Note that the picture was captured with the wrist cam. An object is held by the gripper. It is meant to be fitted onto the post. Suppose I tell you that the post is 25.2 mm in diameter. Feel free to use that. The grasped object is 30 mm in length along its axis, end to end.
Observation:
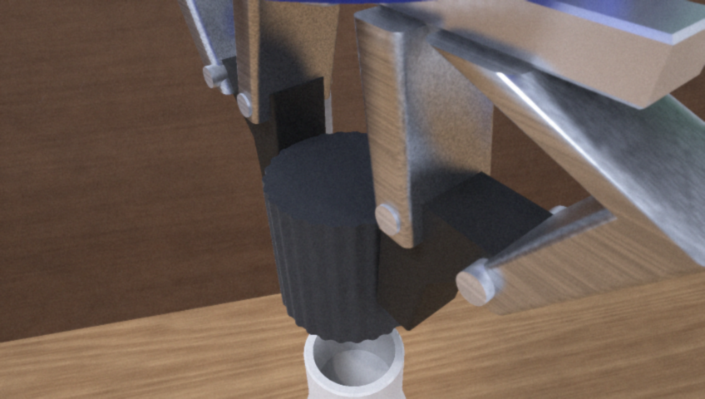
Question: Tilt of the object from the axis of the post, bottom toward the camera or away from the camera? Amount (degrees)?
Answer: Toward, 0.1°
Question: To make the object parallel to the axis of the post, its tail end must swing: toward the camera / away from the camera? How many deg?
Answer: Toward, 0.1°
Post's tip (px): (354, 348)
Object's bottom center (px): (350, 284)
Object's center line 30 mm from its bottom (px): (345, 173)
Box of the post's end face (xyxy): [305, 310, 402, 393]
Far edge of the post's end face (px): (352, 310)
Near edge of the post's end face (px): (355, 393)
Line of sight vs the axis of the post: 34.9°
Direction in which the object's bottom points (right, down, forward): [0.03, 0.80, 0.61]
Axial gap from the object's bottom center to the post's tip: 23.2 mm
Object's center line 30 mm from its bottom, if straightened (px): (345, 173)
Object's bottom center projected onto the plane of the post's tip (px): (353, 348)
